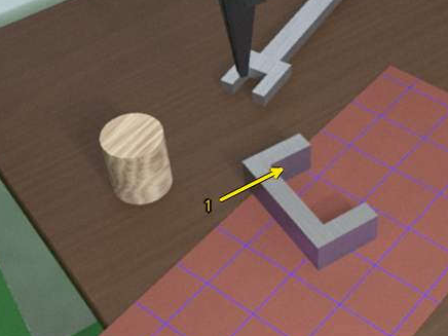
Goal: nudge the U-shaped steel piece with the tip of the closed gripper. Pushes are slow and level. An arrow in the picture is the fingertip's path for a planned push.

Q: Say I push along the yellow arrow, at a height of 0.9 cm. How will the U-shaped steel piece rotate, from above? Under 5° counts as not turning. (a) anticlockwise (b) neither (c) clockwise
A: c
